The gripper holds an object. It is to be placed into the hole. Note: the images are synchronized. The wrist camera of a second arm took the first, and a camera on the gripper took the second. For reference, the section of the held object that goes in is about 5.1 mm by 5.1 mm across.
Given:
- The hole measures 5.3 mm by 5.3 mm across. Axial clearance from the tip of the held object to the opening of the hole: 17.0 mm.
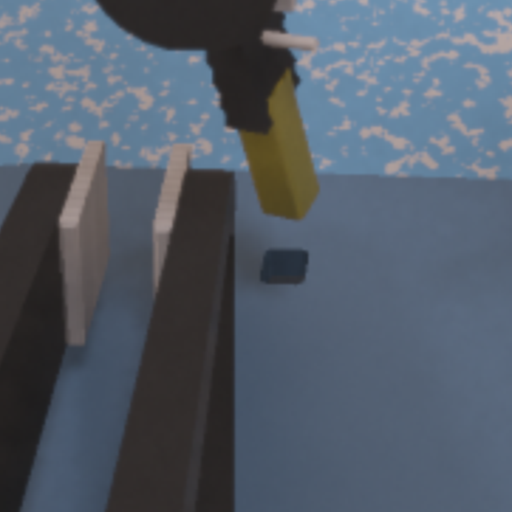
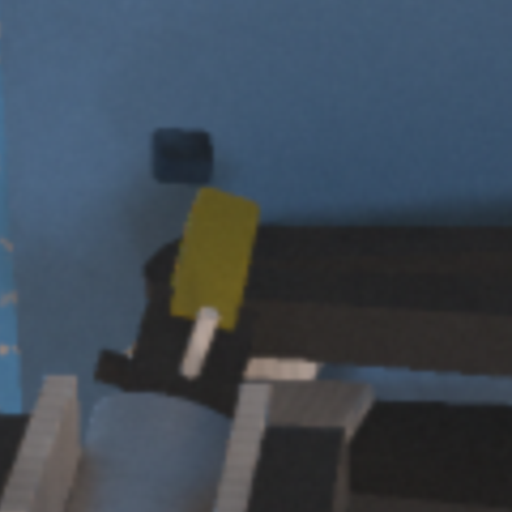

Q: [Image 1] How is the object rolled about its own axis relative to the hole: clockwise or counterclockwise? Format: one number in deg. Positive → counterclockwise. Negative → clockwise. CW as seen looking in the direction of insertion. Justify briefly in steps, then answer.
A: Across its tip, its midline runs from [269, 196] to [313, 205]
Matched to the hole, that would run from [267, 202] to [315, 200]
So it's rolled about 17° clockwise
Answer: -17
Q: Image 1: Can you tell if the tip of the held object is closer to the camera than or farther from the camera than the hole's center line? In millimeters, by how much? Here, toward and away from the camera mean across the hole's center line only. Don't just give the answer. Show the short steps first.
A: Image 1: tip at [291, 201], hole at [284, 266]
Image 2: tip at [223, 218], hole at [181, 156]
Let g be the gap along the axis, d the offset away from image 1's camera, and s the offset to the right in image 1
s ≈ 1.7 mm
In image 1 it looks 6.5 mm out along the axis: 0.66 g + 0.75 d - 0.01 s = 6.5
In image 2 it looks 4.5 mm across the axis (right is positive): -0.86 d - 0.51 s = 4.5
Solving: g = 17.0 mm, d = -6.2 mm
Answer: closer, 6.2 mm
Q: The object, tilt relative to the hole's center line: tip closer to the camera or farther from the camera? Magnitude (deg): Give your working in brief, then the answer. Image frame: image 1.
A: If it were straight, the object would be seen about 44° from end-on
It's seen about 46° from end-on
Its rear end leans 46 - 44 = 2° farther from the camera, so its tip points closer to the camera
Answer: closer, 2°
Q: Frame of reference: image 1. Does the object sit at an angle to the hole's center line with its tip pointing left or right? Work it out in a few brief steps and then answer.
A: Tip at [291, 201]
10 mm back along its center line: [271, 130]
If it were straight, that would be at [282, 131]
The difference has a component of 10.4 px left
At about 10.1 px/mm, that's 10.4 / 10.1 = 1.0 mm
Its rear end leans asin(1.0 / 10) = 6° that way, so its tip points right
Answer: right
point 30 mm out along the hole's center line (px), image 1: [257, 70]
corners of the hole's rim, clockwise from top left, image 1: [265, 247], [310, 249], [304, 285], [258, 283]
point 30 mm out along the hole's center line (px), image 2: [124, 333]
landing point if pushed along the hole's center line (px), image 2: [247, 126]
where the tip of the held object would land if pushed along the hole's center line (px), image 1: [304, 306]
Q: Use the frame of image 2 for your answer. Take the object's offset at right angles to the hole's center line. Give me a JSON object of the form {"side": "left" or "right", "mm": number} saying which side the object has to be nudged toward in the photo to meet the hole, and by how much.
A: {"side": "left", "mm": 4.7}
